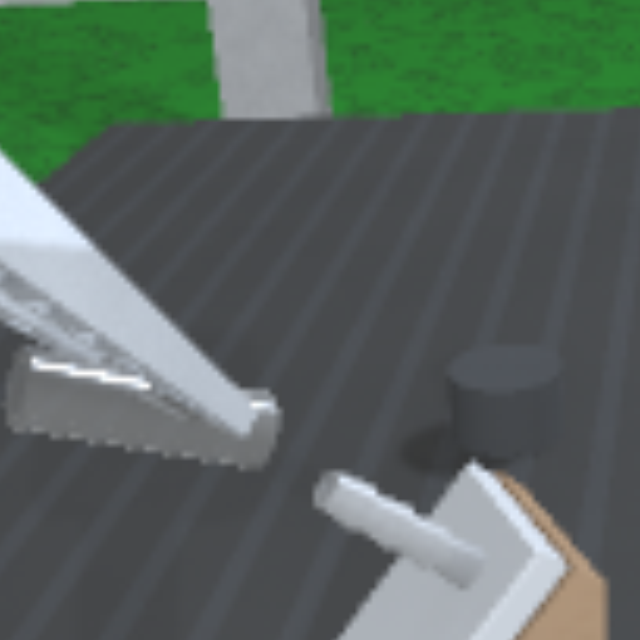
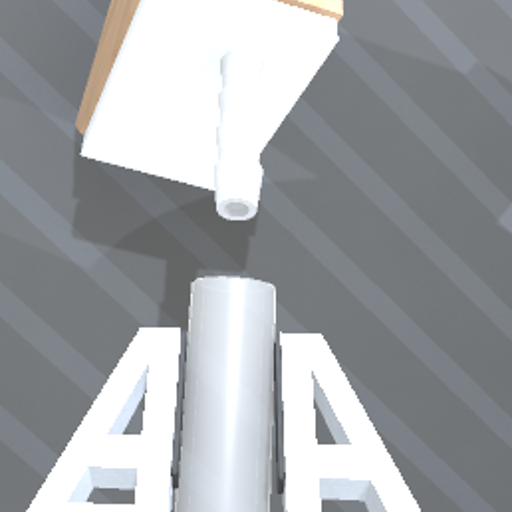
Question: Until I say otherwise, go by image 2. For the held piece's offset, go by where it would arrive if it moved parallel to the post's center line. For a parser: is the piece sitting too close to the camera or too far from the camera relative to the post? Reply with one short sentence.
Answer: It is too close to the camera.
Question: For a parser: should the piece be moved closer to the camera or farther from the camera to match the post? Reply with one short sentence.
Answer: It should be moved farther from the camera.
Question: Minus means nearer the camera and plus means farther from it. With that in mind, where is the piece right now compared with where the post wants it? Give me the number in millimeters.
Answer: -2.7 mm
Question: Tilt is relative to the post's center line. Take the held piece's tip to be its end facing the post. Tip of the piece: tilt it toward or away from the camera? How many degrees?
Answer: Away, 17°
